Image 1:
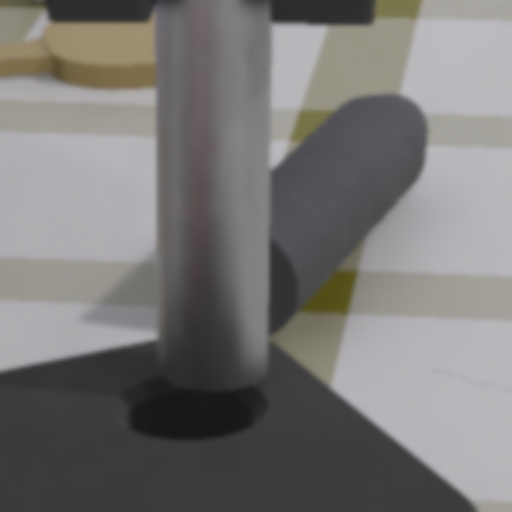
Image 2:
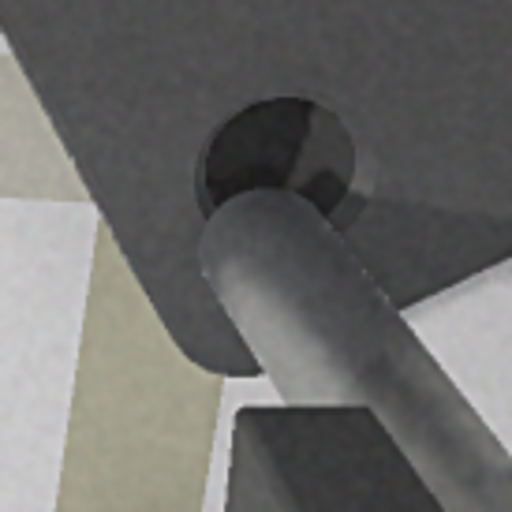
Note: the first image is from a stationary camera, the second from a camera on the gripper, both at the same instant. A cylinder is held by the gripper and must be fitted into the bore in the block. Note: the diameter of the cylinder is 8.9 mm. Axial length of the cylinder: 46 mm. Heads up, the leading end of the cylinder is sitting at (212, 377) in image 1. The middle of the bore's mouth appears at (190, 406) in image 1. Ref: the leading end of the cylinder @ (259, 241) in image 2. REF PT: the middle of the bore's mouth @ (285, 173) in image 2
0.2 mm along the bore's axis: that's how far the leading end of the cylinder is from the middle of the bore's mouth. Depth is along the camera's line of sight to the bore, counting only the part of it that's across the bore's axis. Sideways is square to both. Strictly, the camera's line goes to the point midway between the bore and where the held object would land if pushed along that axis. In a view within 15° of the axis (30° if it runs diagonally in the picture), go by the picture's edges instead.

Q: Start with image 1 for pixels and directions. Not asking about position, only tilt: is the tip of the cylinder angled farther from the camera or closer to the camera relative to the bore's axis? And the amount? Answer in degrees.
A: 0.7 degrees farther
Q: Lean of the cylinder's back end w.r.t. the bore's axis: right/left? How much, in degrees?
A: 1.3 degrees right
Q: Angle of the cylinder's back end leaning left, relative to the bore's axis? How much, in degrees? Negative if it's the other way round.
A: -1.3
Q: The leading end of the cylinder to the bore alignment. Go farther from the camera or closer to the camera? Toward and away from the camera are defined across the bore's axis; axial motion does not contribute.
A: closer
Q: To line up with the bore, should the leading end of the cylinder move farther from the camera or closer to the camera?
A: closer
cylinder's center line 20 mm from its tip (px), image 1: (213, 144)
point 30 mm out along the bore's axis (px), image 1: (180, 40)
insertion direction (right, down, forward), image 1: [0.00, 0.89, 0.46]
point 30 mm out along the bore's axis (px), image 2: (482, 414)
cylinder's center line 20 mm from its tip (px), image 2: (368, 396)
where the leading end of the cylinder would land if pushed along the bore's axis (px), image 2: (258, 240)
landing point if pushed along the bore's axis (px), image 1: (212, 380)
